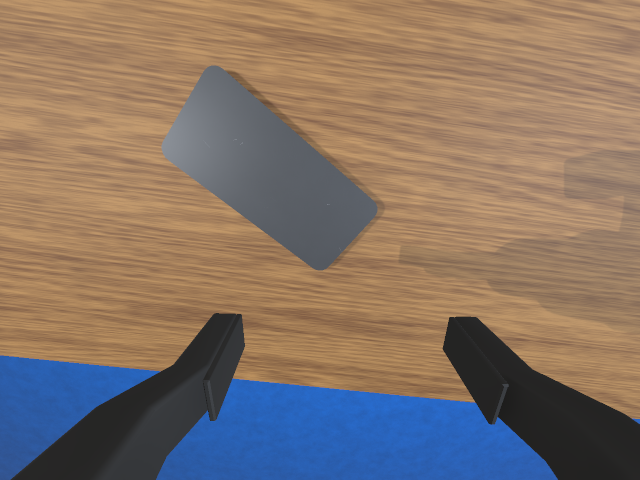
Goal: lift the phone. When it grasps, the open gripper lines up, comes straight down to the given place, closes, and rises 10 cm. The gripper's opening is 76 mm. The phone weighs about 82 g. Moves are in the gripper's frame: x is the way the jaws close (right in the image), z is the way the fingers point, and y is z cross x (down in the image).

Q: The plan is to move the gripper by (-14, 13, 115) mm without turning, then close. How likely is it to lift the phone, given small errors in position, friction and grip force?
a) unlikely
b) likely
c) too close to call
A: a

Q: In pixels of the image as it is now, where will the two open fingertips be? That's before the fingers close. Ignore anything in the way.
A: (268, 250) and (361, 251)

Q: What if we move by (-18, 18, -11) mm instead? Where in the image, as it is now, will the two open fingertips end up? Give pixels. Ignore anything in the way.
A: (188, 390) and (398, 393)

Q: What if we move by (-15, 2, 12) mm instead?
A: (217, 316) and (396, 318)
